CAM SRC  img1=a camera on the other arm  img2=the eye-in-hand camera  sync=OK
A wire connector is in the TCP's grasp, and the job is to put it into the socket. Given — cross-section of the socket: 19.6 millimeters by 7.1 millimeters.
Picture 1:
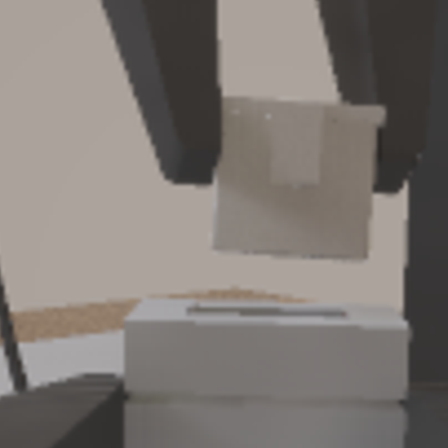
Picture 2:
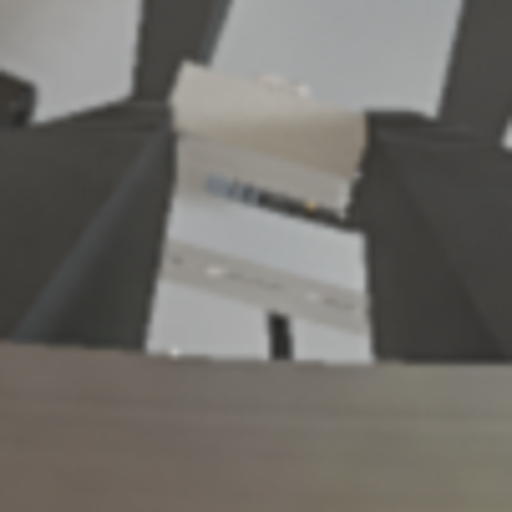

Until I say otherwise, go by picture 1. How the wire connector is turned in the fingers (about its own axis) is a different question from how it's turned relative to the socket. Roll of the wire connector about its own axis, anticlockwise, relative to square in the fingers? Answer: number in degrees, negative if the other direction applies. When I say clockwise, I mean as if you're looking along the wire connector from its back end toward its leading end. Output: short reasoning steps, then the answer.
Across its leading end, its midline runs from (212, 251) to (367, 262)
Square in the fingers, that would run from (213, 251) to (363, 262)
So it's rolled about 15° clockwise
=> -15
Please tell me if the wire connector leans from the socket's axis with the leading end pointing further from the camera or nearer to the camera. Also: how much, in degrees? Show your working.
If it were straight, the wire connector would be seen about 85° from end-on
It's seen about 91° from end-on
Its back end leans 91 - 85 = 6° further from the camera, so its leading end points nearer to the camera
=> 6 deg nearer
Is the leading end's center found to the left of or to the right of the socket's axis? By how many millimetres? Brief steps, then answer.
Leading end at (289, 256), socket at (267, 311)
Gap along the axis ≈ 6.9 mm
Pushed straight in, it lands at (288, 312)
Its miss has a component of 20.5 px to the right
Scale that way ≈ 8.16 px/mm
Offset = 20.5 / 8.16 = 2.5 mm
=> 2.5 mm right
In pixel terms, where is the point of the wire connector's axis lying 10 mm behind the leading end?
(295, 175)
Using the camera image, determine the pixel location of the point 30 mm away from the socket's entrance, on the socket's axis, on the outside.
(274, 68)
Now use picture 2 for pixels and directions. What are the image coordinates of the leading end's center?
(272, 163)
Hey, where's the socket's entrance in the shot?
(289, 188)
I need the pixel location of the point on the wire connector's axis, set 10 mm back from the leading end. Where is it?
(269, 141)
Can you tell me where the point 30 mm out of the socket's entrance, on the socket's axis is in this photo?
(306, 97)
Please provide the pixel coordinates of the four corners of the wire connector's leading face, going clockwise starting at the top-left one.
(203, 114), (358, 160), (342, 212), (186, 165)
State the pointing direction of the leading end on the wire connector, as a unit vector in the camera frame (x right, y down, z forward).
[0.03, 0.35, 0.94]
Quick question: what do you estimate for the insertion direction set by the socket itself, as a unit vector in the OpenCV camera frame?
[-0.04, 0.43, 0.90]
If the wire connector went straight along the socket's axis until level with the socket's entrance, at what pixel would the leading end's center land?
(269, 181)
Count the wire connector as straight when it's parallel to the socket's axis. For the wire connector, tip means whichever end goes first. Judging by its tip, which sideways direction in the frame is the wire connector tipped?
Right
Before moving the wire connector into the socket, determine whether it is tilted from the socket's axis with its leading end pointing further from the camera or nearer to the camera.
Further
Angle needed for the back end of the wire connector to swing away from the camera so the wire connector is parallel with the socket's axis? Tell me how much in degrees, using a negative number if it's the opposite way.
6
